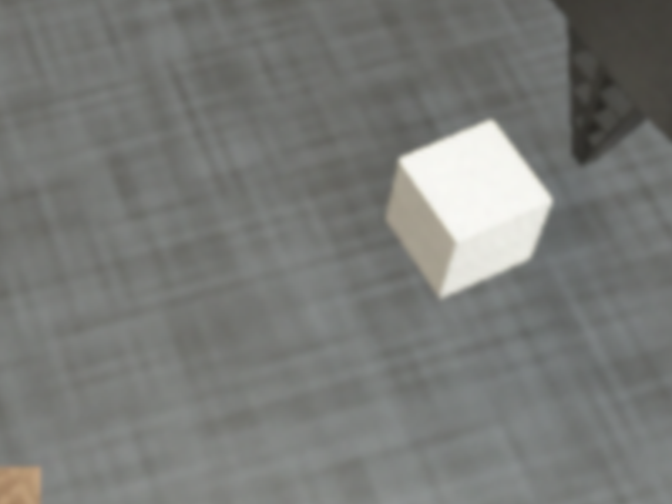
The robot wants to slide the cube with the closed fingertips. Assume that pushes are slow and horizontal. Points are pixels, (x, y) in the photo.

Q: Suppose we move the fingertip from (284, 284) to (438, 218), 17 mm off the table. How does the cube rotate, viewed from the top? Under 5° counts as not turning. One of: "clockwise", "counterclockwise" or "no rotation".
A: no rotation
